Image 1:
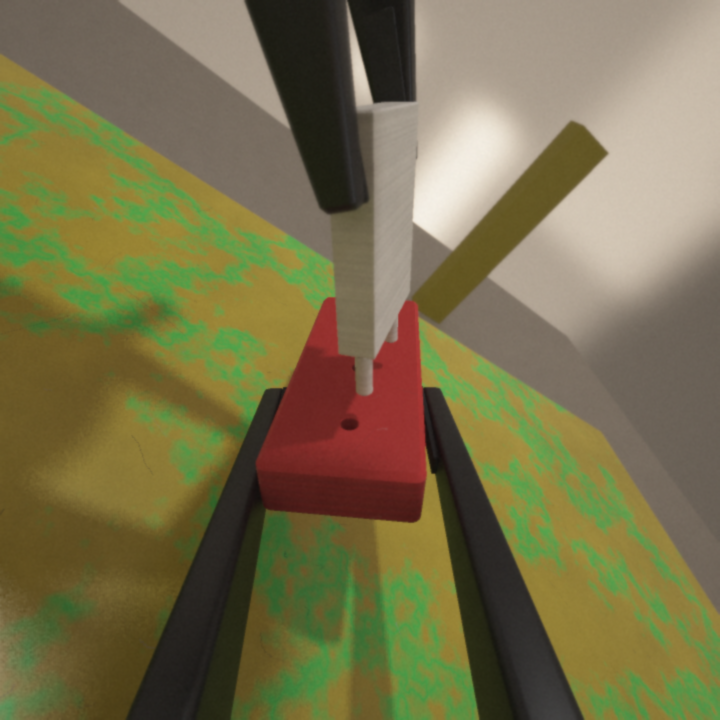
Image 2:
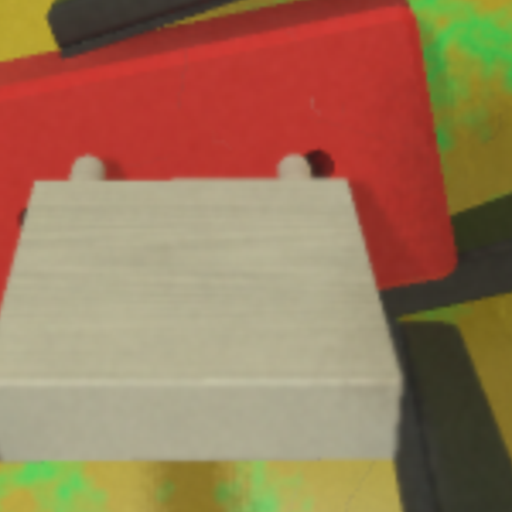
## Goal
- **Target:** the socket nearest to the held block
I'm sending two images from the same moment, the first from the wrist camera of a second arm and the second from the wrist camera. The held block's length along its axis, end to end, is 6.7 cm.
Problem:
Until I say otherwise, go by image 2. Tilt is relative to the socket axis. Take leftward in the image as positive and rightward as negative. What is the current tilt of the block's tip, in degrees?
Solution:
2°

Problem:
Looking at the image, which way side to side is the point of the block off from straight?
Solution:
Left

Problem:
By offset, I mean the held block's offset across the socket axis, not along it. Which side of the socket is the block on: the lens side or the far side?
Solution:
the lens side

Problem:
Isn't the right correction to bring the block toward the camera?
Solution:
No

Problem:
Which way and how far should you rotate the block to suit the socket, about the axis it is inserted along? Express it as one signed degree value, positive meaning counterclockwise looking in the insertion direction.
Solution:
+12°

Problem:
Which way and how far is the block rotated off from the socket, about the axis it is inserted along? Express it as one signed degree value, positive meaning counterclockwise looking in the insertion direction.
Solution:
-12°

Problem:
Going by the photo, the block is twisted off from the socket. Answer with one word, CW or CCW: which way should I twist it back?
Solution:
CCW

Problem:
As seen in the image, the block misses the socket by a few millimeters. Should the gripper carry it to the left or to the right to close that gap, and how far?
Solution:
To the right, 4.6 mm
